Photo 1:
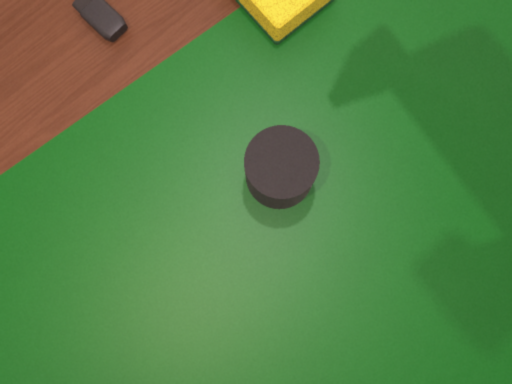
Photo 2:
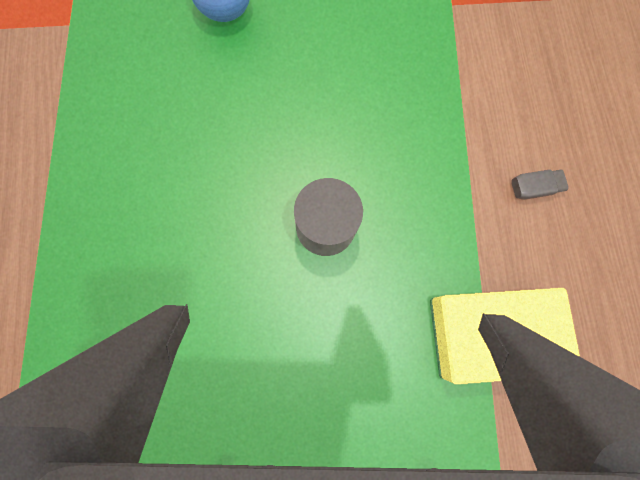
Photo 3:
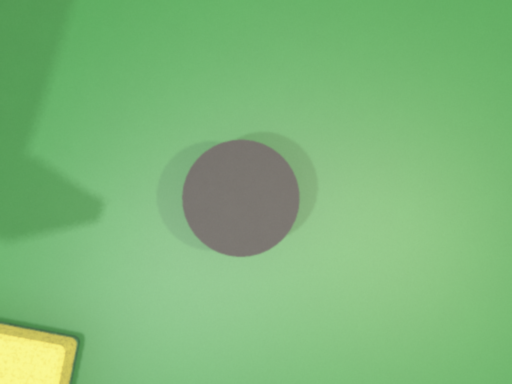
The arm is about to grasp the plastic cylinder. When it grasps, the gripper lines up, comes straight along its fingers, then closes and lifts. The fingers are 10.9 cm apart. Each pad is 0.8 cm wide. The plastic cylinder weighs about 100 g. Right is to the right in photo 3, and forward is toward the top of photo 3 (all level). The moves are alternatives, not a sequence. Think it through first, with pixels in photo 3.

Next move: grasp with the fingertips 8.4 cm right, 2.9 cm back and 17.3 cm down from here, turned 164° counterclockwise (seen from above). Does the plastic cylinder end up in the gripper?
Open fingertips: (195, 299) and (311, 117)
Their height above the table: 1.6 cm
Way in: clear.
The fingers overlap it by 3.6 cm from their tips.
Width at the pads: 5.3 cm
Once gripped, the pads press on it about 5° from head-on.
Weight: about 100 g
Center of mass: (241, 199)
The pads can hold that.
Answer: Yes.

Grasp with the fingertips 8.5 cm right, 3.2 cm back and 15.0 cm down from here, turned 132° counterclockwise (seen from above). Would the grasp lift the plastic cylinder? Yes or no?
Open fingertips: (150, 263) and (357, 162)
Their height above the table: 4.0 cm
Way in: clear.
The fingers overlap it by 1.7 cm from their tips.
Width at the pads: 5.1 cm
Once gripped, the pads press on it about 10° from head-on.
Weight: about 100 g
Center of mass: (241, 199)
The pads can hold that.
Answer: Yes

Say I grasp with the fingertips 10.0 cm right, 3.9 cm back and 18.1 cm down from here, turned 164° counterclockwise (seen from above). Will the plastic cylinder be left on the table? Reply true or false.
Open fingertips: (227, 317) and (340, 139)
Their height above the table: 0.9 cm
Way in: clear.
The fingers overlap it by 0.7 cm from their tips.
They meet a corner or a slope.
That's too steep for friction to hold.
Answer: true
